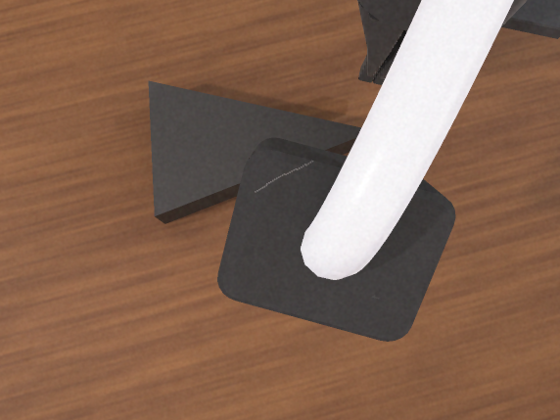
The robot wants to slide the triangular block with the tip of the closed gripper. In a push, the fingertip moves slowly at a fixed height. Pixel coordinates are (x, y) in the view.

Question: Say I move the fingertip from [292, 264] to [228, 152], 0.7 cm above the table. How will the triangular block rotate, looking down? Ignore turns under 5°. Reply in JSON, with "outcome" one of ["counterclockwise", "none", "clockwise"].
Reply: {"outcome": "none"}
